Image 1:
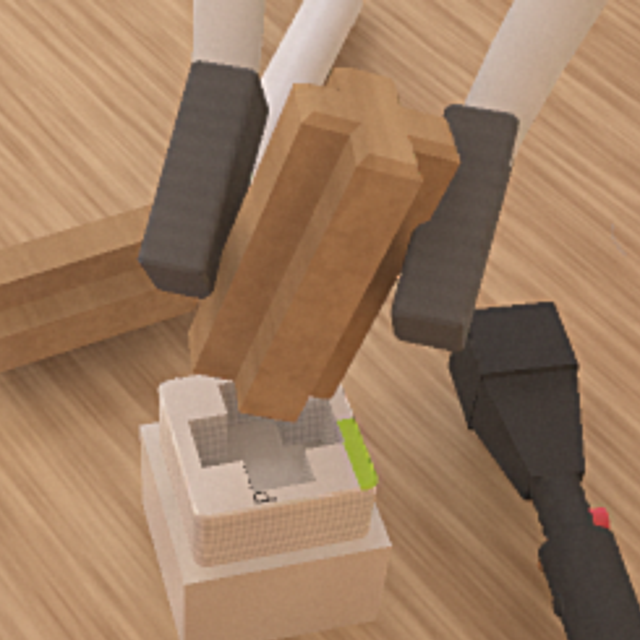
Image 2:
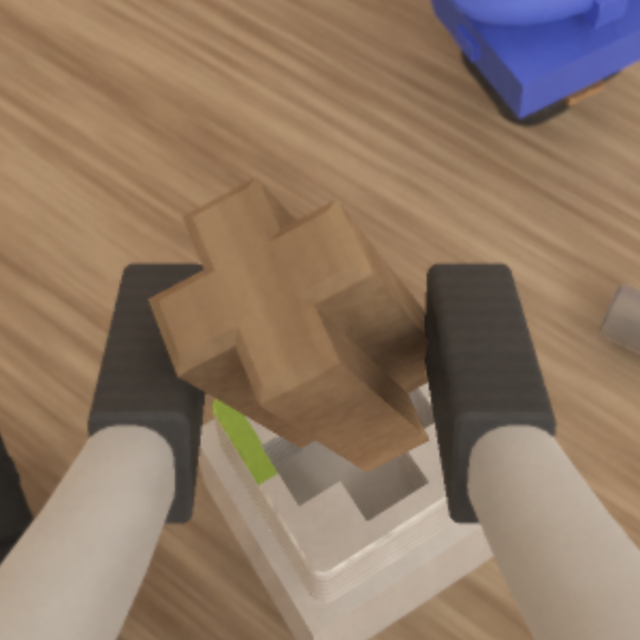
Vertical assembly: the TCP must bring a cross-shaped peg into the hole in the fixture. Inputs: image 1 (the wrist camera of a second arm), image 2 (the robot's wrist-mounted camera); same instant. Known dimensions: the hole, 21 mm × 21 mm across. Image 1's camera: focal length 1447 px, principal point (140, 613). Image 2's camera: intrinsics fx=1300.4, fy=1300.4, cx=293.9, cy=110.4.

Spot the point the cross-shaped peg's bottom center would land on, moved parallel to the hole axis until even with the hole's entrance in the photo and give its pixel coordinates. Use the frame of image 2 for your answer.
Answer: (363, 423)
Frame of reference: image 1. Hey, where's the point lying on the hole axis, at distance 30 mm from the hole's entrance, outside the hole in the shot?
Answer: (277, 276)
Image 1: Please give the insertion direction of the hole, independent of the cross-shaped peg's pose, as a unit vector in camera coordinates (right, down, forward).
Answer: [0.02, 0.55, 0.83]
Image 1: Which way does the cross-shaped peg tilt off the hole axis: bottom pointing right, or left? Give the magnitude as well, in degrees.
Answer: 18 degrees left
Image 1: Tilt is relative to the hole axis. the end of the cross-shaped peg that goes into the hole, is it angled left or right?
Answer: left
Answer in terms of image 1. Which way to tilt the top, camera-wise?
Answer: Toward the camera.
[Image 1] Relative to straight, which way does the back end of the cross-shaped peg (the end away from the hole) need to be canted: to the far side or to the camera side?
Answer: Camera side
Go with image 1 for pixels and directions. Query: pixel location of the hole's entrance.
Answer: (265, 431)
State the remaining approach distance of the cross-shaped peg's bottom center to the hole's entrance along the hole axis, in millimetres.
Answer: 12.9 mm
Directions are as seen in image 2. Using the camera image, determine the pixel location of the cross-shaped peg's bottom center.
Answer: (364, 380)
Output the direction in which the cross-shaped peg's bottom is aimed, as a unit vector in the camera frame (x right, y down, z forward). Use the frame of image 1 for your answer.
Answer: [-0.29, 0.60, 0.74]
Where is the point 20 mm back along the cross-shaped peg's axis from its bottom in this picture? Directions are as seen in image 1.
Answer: (312, 257)
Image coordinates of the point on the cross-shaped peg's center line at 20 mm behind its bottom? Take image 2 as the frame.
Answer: (318, 339)
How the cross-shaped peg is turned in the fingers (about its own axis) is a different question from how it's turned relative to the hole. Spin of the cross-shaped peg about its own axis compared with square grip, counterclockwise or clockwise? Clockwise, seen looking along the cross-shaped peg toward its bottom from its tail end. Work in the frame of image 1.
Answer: Counterclockwise
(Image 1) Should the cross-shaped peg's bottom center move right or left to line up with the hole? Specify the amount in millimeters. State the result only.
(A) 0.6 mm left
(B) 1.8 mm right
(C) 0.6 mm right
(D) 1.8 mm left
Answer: B
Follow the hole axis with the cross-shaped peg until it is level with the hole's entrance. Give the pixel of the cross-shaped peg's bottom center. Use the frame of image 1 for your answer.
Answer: (253, 434)
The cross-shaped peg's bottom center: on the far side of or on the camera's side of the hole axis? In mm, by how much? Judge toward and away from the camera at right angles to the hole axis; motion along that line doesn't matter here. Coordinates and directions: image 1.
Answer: 0.7 mm to the camera's side
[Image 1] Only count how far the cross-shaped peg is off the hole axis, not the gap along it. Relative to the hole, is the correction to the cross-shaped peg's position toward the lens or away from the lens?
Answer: Away from the lens
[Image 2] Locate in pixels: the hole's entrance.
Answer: (351, 432)
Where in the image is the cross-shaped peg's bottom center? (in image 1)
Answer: (256, 372)
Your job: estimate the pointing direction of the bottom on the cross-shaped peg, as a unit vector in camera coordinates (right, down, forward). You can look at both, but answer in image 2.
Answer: [0.29, 0.39, 0.87]
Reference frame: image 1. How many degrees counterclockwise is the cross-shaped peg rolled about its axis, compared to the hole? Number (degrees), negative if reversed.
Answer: -10
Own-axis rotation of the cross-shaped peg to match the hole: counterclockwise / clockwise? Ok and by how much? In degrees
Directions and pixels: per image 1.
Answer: 10 degrees counterclockwise
